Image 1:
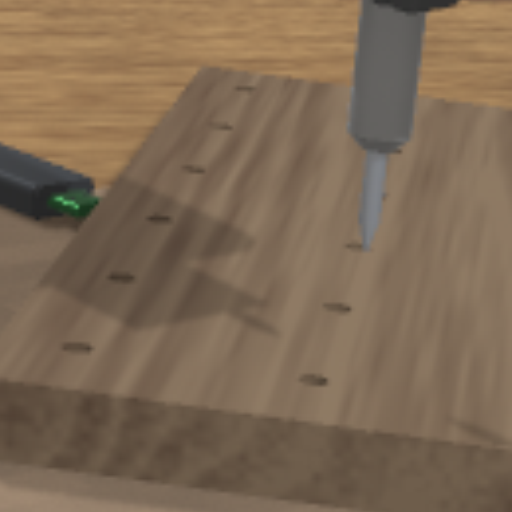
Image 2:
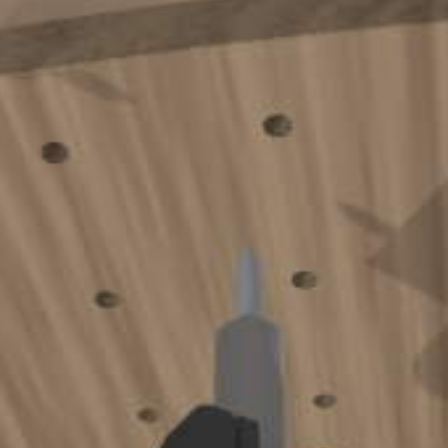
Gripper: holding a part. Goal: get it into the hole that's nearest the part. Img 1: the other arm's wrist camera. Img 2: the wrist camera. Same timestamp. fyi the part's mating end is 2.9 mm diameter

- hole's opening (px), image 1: [313, 380]
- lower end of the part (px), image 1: [365, 251]
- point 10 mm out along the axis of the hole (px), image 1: [320, 309]
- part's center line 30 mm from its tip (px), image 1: [391, 26]
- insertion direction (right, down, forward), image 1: [-0.13, 0.92, 0.37]
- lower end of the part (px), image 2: [248, 243]
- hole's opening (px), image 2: [277, 126]
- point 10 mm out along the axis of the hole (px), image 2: [278, 175]
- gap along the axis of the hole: 0.0172 m
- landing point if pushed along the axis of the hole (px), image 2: [249, 155]
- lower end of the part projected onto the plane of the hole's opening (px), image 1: [351, 373]
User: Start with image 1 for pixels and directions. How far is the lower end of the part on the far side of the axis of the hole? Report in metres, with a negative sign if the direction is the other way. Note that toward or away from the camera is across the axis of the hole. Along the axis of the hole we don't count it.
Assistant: 0.0045
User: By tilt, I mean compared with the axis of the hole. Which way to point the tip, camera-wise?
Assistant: Away from the camera.
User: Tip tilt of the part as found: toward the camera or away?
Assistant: As found, the tip is tilted 2° toward the camera.
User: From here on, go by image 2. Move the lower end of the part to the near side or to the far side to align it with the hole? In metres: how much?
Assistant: near side, 0.0054 m
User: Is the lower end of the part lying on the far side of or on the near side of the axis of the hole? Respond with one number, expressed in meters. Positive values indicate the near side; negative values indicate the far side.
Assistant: -0.0054
